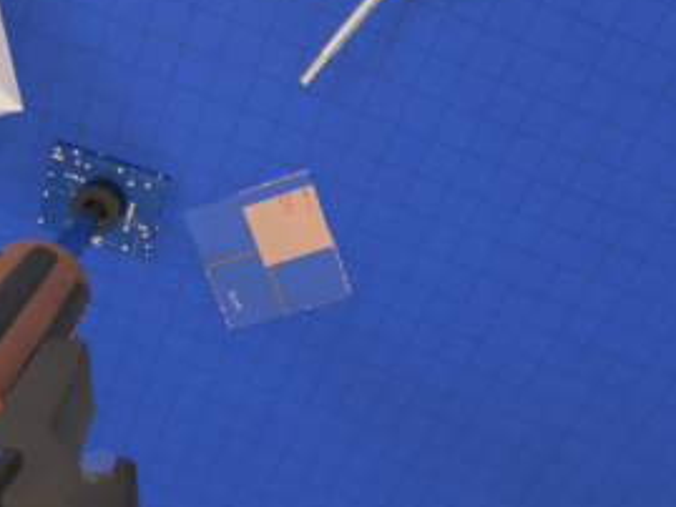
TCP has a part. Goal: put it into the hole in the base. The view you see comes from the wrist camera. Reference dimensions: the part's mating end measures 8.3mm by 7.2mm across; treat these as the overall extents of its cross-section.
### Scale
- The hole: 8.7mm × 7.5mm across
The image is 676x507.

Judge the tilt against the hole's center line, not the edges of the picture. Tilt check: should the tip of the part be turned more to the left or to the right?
right
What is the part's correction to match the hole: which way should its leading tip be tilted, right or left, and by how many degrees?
Right, 4 degrees
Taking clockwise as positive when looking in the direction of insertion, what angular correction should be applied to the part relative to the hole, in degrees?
18°
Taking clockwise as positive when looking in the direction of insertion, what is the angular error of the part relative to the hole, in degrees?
-18°
